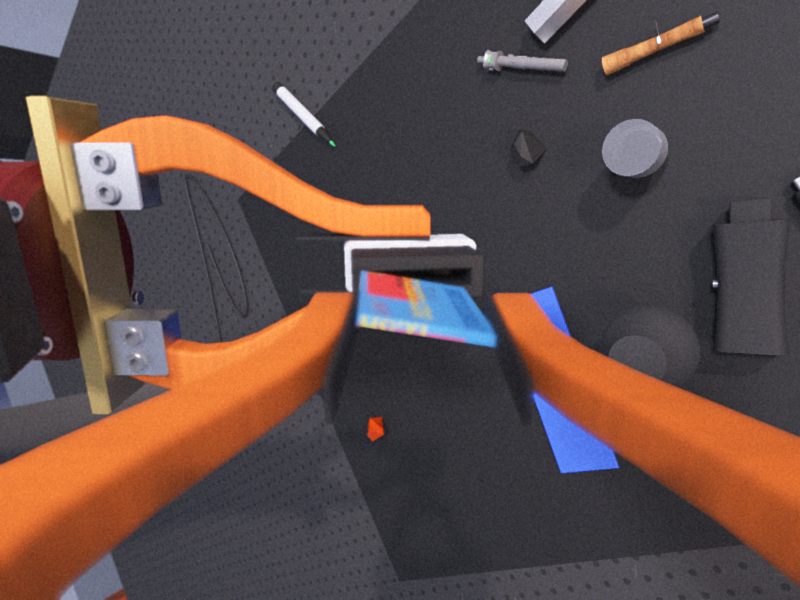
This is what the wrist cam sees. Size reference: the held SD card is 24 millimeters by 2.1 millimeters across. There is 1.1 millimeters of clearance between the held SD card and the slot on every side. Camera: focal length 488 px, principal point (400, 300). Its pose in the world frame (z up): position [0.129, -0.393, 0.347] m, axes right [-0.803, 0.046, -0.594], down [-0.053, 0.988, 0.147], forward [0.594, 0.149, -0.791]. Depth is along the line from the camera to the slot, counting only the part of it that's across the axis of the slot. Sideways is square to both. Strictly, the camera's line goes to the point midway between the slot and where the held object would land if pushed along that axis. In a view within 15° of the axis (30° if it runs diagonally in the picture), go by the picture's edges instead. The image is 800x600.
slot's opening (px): (419, 278)
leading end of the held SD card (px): (412, 283)
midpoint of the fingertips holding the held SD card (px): (422, 305)
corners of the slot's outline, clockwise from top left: (365, 272), (471, 268), (470, 285), (366, 289)
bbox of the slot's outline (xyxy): [365, 268, 471, 289]
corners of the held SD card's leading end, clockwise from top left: (361, 270), (463, 287), (461, 296), (360, 279)
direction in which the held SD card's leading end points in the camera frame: [-0.06, -0.28, 0.96]
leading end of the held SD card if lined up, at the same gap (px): (424, 286)
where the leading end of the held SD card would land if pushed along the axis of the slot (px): (408, 275)

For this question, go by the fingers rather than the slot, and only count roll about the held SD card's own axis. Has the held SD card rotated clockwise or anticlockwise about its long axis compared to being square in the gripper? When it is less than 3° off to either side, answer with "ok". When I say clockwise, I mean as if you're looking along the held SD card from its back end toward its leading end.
clockwise

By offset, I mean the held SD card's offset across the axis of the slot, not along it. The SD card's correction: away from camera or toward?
Away from the camera.

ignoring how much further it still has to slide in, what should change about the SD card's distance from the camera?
make it farther

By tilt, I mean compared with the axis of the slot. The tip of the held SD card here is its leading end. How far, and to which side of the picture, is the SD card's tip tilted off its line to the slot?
2.6° to the right

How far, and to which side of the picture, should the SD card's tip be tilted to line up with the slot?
2.6° to the left

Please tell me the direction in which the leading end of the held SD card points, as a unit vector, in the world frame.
[0.63, -0.14, -0.76]

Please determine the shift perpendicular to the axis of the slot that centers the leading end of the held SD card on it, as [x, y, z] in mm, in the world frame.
[-1.9, 1.0, -2.0]

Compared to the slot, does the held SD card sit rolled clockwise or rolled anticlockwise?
clockwise

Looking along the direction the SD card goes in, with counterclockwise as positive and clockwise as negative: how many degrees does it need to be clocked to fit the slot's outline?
11.1°

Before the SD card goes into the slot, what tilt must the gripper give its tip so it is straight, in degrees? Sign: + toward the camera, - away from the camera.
+1.5°

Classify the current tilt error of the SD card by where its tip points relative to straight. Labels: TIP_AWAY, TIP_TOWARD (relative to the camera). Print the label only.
TIP_AWAY
